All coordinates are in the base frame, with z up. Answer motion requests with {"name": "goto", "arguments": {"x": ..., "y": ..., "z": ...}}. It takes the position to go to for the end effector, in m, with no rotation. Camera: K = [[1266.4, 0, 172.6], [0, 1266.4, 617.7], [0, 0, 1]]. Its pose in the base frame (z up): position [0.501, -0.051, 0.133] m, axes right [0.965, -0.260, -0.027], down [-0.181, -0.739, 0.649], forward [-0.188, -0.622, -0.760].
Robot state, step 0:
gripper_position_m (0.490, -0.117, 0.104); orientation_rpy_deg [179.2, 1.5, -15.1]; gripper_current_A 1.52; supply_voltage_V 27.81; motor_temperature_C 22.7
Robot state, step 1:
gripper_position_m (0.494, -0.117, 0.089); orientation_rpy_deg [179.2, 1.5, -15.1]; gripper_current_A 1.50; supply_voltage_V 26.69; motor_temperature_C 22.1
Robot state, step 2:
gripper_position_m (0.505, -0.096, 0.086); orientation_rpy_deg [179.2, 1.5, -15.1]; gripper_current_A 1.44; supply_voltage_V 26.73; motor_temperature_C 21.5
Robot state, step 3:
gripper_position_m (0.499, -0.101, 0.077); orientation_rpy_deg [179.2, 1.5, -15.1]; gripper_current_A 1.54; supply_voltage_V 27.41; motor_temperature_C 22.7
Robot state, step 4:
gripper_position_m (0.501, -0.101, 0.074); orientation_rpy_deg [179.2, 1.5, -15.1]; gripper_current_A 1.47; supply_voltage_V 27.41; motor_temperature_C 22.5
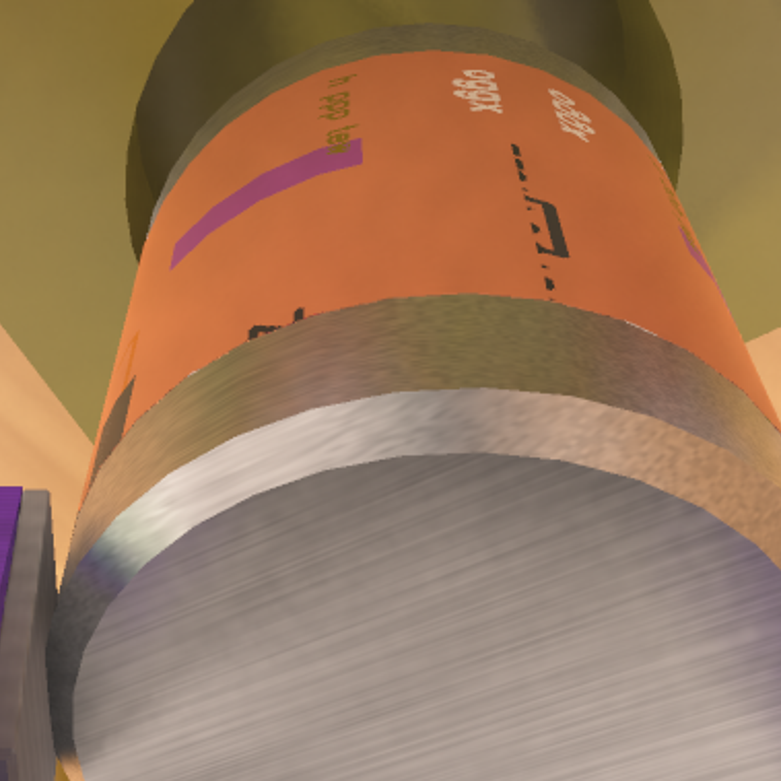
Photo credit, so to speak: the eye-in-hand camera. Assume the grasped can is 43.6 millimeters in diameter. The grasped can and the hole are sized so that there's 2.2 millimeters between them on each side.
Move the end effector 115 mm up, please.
{"name": "goto", "arguments": {"x": 0.501, "y": -0.101, "z": 0.189}}
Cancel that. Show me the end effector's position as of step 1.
(0.494, -0.117, 0.089)
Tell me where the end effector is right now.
(0.501, -0.101, 0.074)
